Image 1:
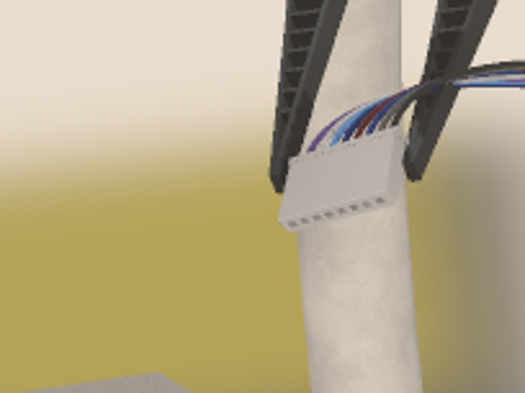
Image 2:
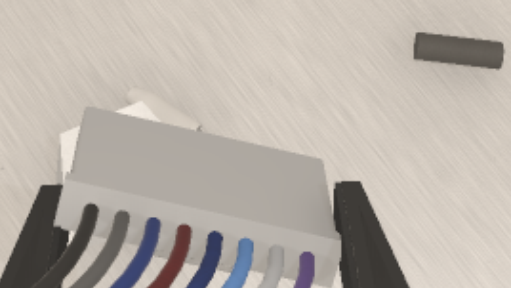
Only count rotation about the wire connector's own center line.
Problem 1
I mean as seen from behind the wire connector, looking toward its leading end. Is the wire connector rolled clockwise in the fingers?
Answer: yes

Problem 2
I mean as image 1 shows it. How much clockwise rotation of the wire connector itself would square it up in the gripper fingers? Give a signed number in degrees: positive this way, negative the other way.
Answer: +14

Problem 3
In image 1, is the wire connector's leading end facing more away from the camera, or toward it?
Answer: toward
